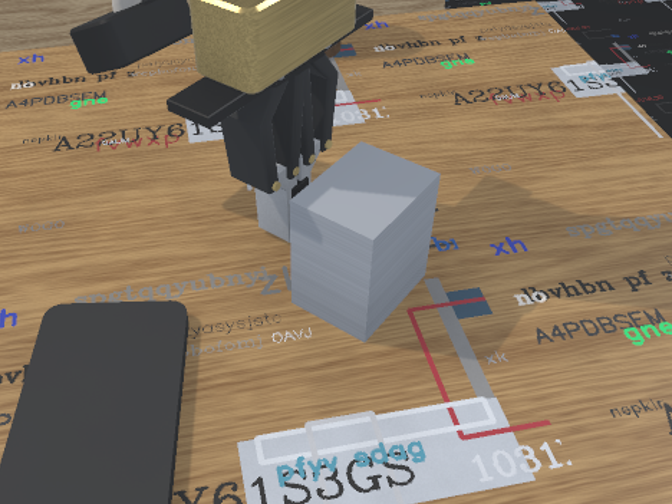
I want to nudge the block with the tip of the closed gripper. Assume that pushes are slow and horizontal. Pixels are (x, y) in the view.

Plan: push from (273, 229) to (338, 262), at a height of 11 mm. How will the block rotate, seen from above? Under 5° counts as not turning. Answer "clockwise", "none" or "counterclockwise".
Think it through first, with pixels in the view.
In the view, it goes mostly right.
The center of mass is at (362, 240). Projected to the push's height, it's at (360, 273).
The push's line passes through the center of mass.
Pushing right, through the center of mass, slides it with almost no turn.
Answer: none
